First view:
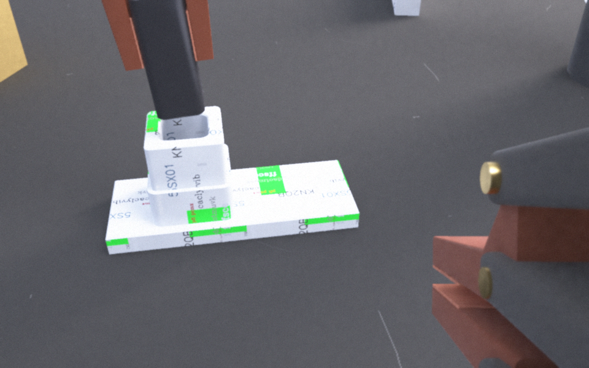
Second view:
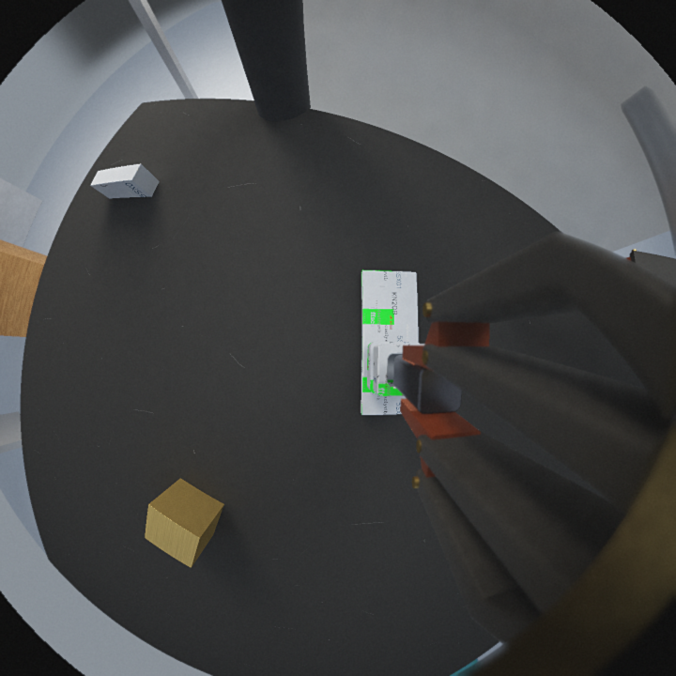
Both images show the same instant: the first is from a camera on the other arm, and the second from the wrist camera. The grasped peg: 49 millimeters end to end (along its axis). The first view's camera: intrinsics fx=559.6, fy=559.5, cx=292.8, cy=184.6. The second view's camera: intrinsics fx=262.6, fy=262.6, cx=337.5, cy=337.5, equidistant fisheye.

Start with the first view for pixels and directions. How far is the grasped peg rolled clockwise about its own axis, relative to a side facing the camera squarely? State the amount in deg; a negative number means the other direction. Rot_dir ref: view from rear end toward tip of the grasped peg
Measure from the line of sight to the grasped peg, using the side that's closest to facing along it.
6

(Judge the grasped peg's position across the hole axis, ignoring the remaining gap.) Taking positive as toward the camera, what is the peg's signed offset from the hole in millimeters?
+1.1 mm

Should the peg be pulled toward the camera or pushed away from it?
pushed

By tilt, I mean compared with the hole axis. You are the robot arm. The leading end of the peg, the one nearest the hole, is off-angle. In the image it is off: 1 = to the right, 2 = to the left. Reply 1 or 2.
1

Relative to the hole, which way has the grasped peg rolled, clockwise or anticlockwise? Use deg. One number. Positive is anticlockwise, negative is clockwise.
0

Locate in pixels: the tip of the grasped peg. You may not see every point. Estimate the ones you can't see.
(181, 107)

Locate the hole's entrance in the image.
(183, 126)

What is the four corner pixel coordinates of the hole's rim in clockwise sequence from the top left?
(160, 116), (207, 112), (208, 136), (158, 140)

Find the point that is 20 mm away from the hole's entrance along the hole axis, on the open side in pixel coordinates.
(178, 83)

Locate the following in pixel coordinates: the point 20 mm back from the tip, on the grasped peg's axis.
(171, 61)

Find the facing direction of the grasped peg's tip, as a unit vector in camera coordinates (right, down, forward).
[0.07, 0.80, 0.60]

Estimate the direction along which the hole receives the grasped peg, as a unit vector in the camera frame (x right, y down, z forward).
[0.00, 0.81, 0.59]

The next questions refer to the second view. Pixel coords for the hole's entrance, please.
(403, 370)

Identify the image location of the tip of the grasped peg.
(409, 371)

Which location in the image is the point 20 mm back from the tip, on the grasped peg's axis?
(420, 377)

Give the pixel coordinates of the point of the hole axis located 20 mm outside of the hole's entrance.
(413, 373)

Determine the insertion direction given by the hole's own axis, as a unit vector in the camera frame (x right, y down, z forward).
[-0.01, 0.04, 1.00]

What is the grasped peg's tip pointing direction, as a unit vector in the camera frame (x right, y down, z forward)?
[0.00, -0.04, 1.00]

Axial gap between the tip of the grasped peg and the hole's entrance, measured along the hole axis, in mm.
9.7 mm

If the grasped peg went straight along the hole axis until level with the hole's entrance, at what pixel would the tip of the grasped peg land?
(405, 370)

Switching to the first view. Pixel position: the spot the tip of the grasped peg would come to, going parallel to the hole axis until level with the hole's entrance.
(184, 127)

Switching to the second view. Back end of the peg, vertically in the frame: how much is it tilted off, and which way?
4°, down

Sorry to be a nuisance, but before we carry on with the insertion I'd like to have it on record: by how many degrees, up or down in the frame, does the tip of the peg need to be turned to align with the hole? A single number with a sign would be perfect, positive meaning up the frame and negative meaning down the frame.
-4°
